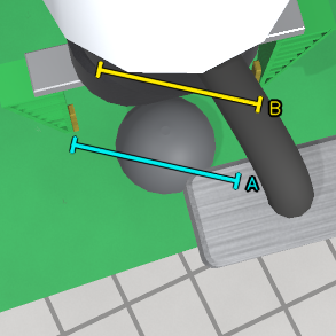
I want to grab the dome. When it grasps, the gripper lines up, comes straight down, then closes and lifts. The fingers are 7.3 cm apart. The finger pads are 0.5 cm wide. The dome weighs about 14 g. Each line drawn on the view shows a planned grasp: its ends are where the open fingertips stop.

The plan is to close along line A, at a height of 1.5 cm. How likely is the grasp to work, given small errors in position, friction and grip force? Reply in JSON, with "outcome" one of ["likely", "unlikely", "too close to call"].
{"outcome": "unlikely"}
